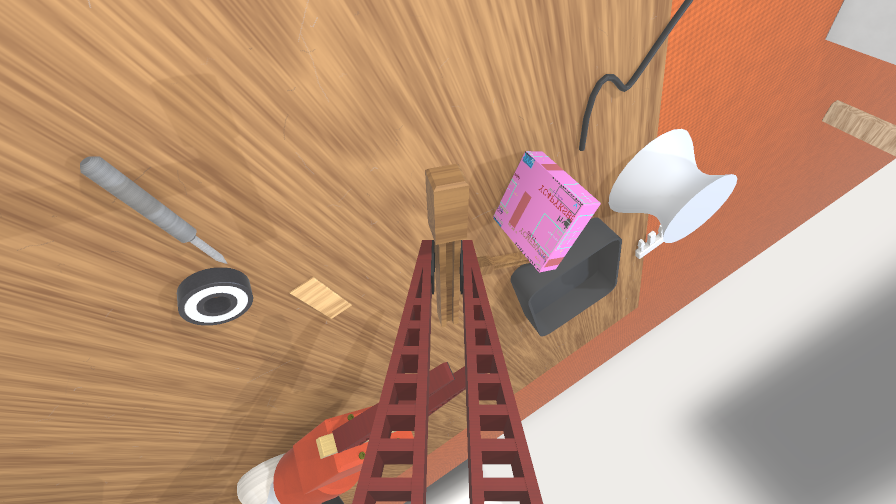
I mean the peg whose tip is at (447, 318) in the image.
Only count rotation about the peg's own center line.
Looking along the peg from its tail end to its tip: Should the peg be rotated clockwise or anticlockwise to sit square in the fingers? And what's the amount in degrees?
16 degrees clockwise
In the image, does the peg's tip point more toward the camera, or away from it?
Away
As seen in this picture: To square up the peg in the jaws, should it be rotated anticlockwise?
No
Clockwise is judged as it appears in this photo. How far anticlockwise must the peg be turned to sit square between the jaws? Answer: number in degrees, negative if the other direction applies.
-16
